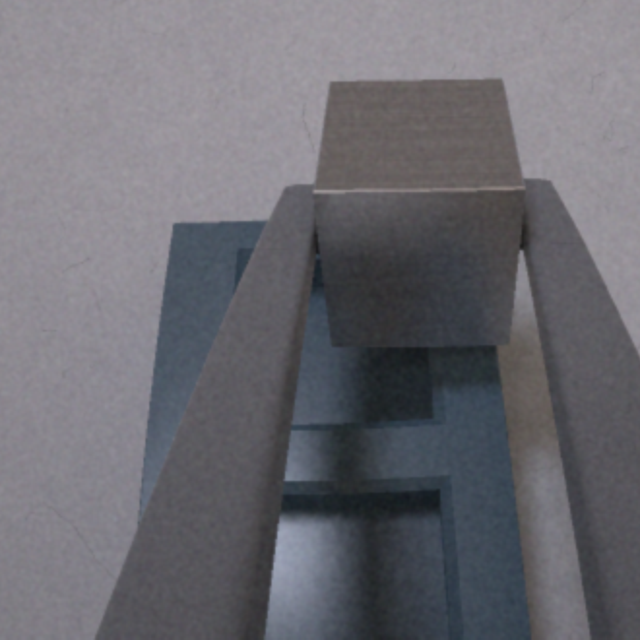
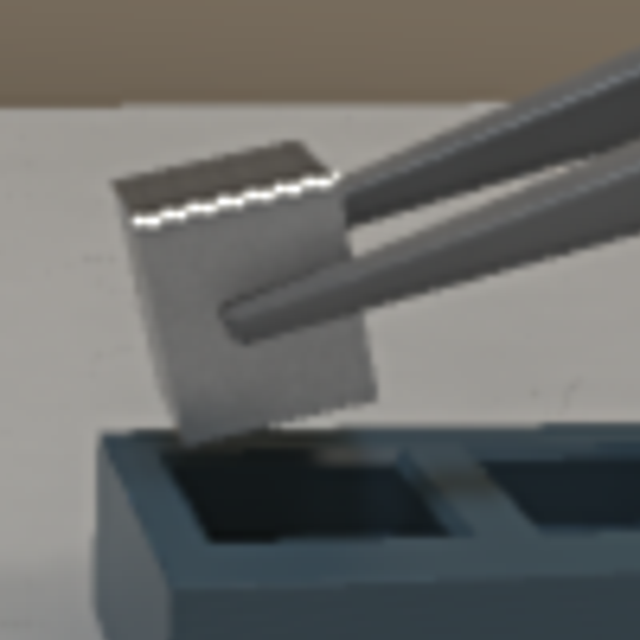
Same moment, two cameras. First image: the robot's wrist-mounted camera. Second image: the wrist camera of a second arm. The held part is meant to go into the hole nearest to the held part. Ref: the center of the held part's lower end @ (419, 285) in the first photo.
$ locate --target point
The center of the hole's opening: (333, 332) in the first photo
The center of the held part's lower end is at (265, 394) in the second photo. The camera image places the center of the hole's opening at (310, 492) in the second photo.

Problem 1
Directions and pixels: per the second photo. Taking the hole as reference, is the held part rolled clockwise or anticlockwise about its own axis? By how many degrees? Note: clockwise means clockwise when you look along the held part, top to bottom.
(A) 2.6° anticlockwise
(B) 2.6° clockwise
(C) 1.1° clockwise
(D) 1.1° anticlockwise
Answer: B
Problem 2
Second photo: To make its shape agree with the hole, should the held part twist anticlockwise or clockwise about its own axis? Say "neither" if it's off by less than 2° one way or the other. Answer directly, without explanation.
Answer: anticlockwise
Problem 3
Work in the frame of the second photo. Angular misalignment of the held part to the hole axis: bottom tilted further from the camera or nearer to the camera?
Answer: further
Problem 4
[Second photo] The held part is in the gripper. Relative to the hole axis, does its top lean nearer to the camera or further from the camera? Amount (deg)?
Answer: 2.3° nearer
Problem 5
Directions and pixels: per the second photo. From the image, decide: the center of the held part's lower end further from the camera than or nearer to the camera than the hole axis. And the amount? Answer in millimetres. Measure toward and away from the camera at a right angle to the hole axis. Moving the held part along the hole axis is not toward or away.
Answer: 16 mm further
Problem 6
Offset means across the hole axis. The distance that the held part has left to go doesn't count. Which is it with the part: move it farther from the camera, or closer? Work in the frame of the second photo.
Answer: Move it closer to the camera, 16 mm.
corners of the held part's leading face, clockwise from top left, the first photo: (341, 231), (493, 228), (509, 345), (331, 348)
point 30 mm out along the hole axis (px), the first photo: (314, 251)
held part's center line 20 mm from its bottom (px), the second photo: (240, 274)
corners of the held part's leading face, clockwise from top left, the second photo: (158, 389), (339, 346), (379, 400), (183, 448)
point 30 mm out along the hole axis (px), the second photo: (323, 300)
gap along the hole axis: 10 mm
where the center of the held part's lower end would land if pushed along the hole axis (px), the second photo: (261, 456)
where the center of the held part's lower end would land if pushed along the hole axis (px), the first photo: (419, 310)
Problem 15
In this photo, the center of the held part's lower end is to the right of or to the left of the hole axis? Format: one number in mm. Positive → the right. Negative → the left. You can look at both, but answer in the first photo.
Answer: 17
